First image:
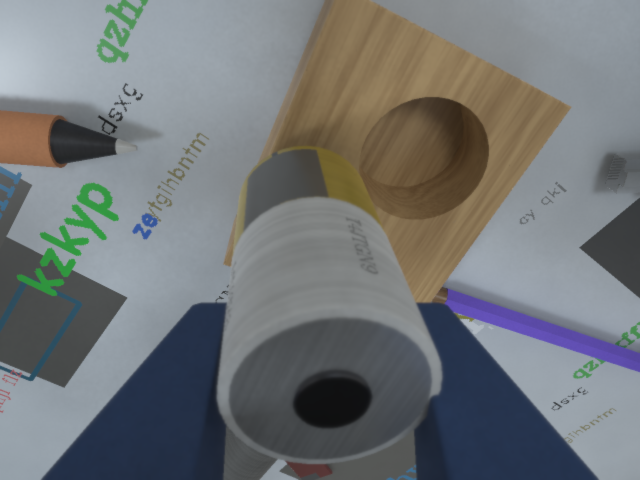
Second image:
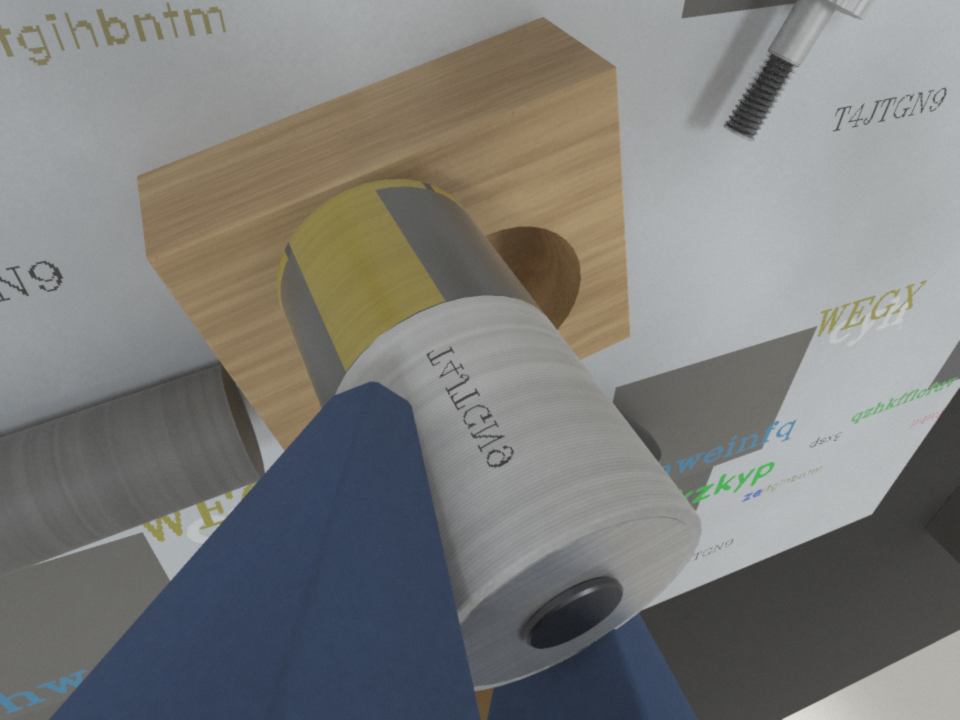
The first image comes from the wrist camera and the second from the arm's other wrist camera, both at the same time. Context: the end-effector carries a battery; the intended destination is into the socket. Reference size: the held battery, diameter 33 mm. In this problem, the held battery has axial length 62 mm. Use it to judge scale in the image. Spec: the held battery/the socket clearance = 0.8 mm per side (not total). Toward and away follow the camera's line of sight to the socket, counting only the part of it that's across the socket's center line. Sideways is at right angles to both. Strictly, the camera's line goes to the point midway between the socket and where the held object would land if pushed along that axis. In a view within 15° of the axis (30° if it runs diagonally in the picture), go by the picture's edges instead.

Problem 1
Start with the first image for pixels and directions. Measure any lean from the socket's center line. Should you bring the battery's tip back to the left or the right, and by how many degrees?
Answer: The right, 3.3°
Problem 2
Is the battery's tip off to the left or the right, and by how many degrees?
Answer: The left, 3.3°
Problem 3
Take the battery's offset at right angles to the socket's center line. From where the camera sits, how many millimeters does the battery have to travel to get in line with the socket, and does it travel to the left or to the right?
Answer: 33.1 mm, to the right
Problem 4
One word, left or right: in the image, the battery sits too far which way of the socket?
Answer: left
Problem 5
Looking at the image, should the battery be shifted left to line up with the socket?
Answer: No
